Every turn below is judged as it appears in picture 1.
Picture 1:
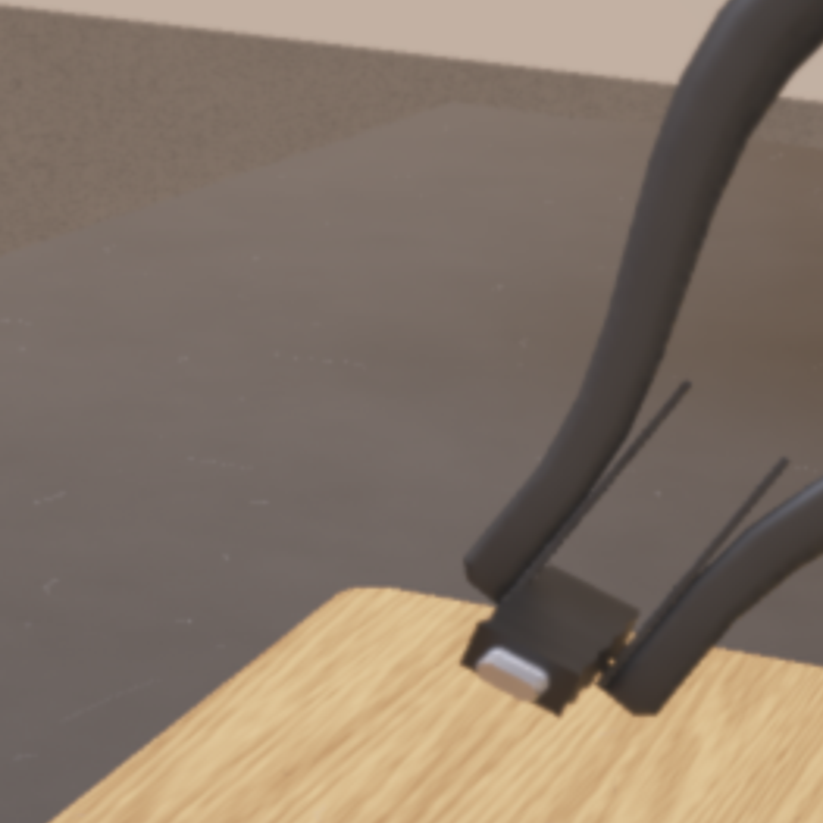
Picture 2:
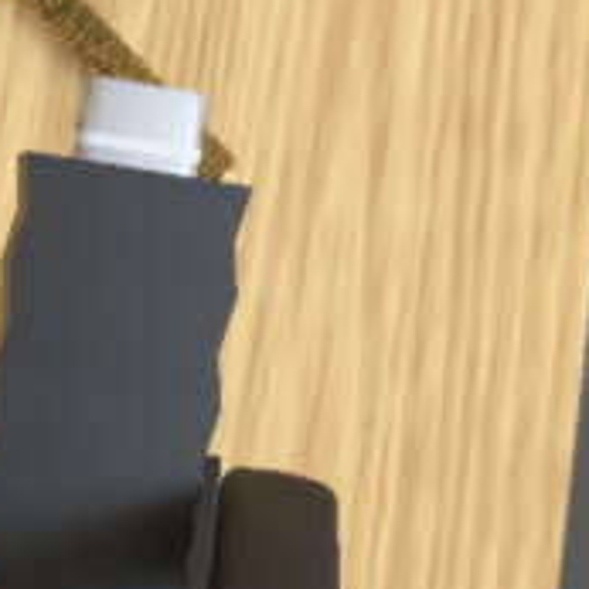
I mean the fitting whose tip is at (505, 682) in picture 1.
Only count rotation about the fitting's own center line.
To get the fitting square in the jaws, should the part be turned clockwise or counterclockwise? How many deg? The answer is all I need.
Clockwise, 13.6 degrees
